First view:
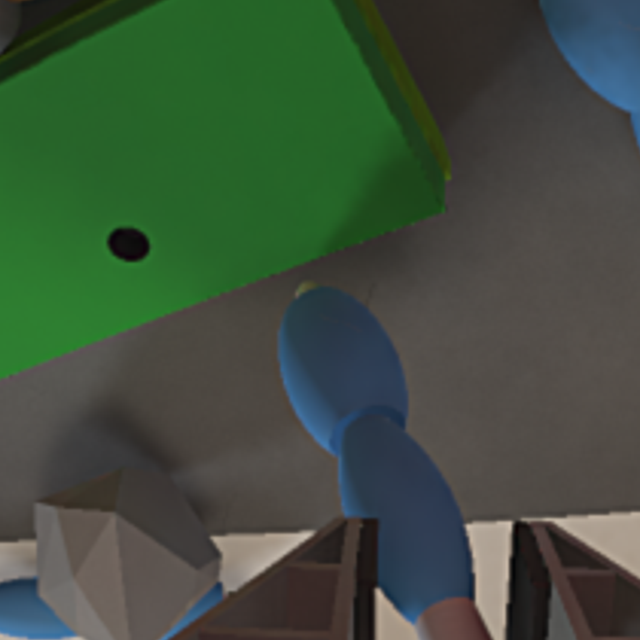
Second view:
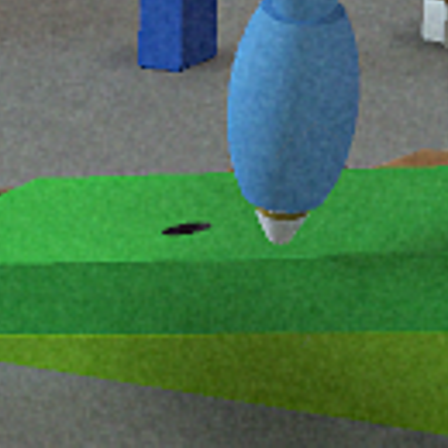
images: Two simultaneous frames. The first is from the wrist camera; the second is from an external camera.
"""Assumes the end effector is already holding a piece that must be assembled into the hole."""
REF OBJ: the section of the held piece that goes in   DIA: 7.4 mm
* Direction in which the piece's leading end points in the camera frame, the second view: [-0.12, 0.96, 0.26]
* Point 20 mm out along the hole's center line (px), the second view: (172, 100)
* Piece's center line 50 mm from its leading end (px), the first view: (397, 503)
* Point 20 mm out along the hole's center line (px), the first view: (103, 318)
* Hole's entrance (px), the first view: (128, 244)

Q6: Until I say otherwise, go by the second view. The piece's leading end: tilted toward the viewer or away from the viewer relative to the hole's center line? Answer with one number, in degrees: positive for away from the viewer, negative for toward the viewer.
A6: 16

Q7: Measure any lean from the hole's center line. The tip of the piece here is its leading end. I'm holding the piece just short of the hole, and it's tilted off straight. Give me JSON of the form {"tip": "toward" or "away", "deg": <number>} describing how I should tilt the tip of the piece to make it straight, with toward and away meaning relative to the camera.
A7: {"tip": "toward", "deg": 16}
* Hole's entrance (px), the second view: (187, 228)
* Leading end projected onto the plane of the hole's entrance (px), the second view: (281, 261)
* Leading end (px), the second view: (279, 238)
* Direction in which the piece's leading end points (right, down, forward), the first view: [-0.31, -0.66, 0.69]
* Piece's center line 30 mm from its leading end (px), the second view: (299, 47)
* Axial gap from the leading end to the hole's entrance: 3.3 mm
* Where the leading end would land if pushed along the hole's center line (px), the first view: (308, 277)

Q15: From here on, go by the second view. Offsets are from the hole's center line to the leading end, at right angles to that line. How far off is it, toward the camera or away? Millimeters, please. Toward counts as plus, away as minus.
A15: +29.4 mm
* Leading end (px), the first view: (307, 289)
